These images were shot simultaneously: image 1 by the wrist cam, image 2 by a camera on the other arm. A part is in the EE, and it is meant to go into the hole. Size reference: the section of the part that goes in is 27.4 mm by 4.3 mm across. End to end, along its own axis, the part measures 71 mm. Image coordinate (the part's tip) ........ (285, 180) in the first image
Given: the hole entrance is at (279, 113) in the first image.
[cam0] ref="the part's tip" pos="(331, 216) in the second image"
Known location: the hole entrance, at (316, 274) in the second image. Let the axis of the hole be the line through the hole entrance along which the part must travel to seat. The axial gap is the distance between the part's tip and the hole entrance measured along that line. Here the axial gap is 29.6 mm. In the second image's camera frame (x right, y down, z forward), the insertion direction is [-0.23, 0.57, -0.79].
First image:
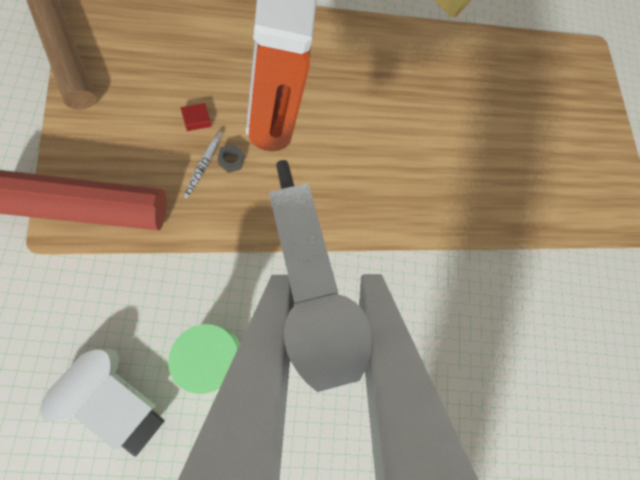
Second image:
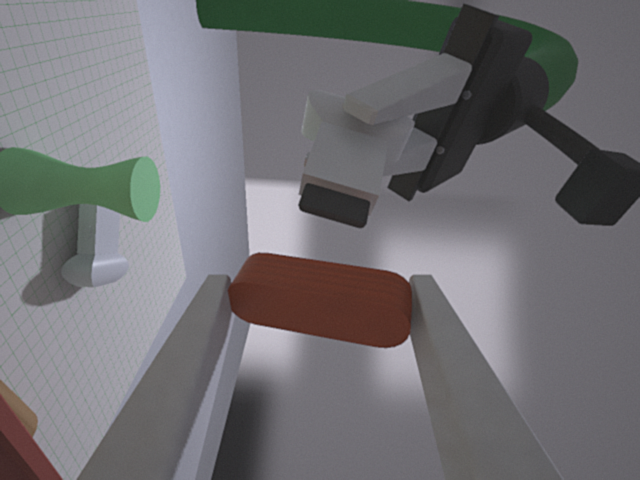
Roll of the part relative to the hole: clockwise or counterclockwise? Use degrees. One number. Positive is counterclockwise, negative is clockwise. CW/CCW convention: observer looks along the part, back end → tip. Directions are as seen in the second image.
14

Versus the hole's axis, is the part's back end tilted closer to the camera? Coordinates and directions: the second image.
yes

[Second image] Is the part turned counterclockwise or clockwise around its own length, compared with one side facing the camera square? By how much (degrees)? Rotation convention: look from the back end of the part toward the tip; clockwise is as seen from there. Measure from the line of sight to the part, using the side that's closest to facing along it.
counterclockwise, 2°

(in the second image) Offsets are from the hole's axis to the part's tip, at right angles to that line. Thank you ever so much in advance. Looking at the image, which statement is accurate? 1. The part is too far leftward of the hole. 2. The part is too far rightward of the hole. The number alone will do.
1

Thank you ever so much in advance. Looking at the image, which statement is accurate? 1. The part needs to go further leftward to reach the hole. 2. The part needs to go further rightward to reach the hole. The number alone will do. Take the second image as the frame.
2

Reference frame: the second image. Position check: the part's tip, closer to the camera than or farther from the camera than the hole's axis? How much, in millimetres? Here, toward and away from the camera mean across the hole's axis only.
closer, 3.2 mm
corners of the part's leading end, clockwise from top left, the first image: (275, 161), (287, 159), (293, 196), (283, 198)
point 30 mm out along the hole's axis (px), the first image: (275, 178)
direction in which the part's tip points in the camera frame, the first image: [-0.25, -0.90, 0.36]
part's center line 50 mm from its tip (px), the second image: (352, 138)
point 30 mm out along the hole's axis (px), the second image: (335, 224)
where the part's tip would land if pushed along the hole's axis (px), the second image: (312, 264)
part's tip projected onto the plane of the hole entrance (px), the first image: (288, 117)
